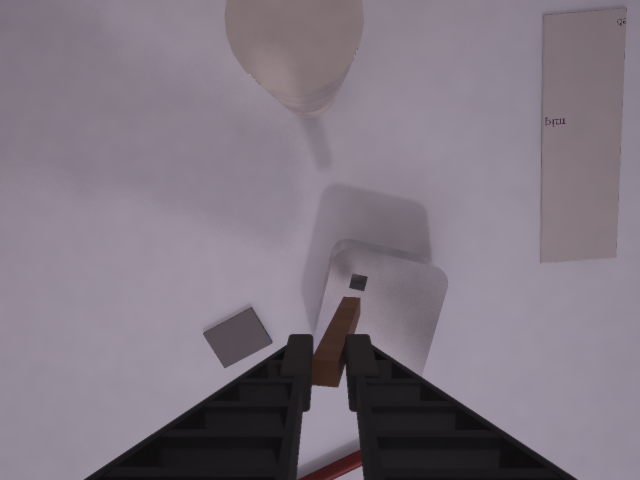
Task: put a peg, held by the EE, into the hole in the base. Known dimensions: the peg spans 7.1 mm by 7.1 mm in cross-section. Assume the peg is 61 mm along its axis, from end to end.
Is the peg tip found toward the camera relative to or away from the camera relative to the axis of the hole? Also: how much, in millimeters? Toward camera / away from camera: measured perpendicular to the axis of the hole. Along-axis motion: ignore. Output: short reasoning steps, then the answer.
Tip at (351, 305), hole at (358, 282)
Gap along the axis ≈ 26.6 mm
Pushed straight in, it lands at (348, 286)
Its miss has a component of 2.0 px away from the camera
Scale that way ≈ 2.0 px/mm
Offset = 2.0 / 2.0 = 1.0 mm
Answer: Away, 1.0 mm
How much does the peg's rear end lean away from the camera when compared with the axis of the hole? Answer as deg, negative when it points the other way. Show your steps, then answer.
Tip at (351, 305)
50 mm back along its center line: (331, 356)
If it were straight, that would be at (363, 364)
The difference has a component of 13.5 px toward the camera
At about 3.29 px/mm, that's 13.5 / 3.29 = 4.1 mm
Its rear end leans asin(4.1 / 50) = 5° that way, so its tip points away from the camera
Answer: -5
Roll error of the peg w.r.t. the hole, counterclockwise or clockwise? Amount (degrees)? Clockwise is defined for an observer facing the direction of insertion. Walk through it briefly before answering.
Across its tip, its midline runs from (343, 304) to (360, 305)
Matched to the hole, that would run from (343, 303) to (360, 307)
So it's rolled about 13° counterclockwise
Answer: Counterclockwise, 13°
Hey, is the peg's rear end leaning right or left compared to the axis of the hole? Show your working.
Tip at (351, 305)
50 mm back along its center line: (331, 356)
If it were straight, that would be at (363, 364)
The difference has a component of 29.0 px left
At about 3.49 px/mm, that's 29.0 / 3.49 = 8.3 mm
Its rear end leans asin(8.3 / 50) = 10° that way, so its tip points right
Answer: Left
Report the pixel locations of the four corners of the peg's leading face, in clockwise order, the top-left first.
(343, 296), (360, 297), (360, 314), (343, 313)
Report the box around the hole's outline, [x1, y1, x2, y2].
[348, 273, 367, 291]
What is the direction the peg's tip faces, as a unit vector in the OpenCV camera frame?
[0.19, -0.12, 0.97]
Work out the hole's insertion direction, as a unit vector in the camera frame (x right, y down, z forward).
[0.01, -0.16, 0.99]
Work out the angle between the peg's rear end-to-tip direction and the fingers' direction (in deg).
11°
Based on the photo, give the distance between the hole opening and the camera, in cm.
18.6 cm
